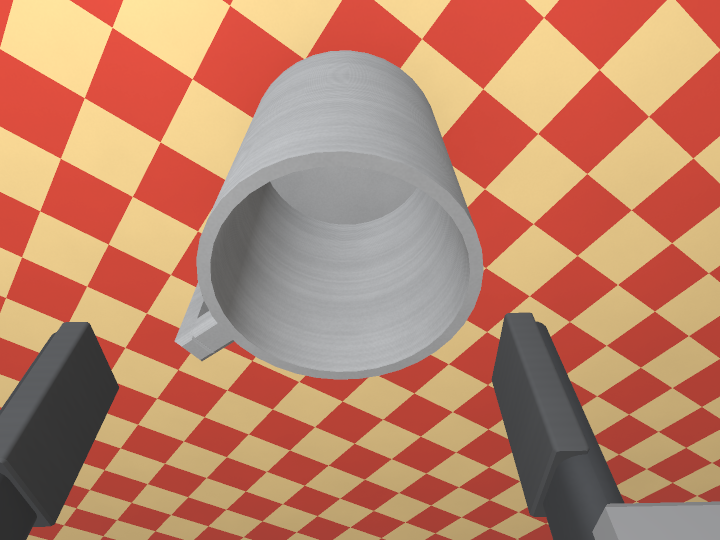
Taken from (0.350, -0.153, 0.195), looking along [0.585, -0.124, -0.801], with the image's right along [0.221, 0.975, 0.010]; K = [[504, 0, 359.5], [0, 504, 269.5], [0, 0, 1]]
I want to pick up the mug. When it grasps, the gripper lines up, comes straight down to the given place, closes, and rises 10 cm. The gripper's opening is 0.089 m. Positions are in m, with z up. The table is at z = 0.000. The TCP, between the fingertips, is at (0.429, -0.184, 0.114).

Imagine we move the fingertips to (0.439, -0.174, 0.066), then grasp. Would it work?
Yes

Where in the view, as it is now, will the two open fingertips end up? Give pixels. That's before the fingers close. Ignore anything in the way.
(212, 260) and (495, 254)

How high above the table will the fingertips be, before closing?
0.066 m

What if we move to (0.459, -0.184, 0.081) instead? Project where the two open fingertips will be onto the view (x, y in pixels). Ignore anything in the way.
(197, 346) and (479, 340)

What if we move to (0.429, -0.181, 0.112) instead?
(122, 347) and (507, 339)

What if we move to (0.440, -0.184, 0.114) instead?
(131, 388) and (500, 381)
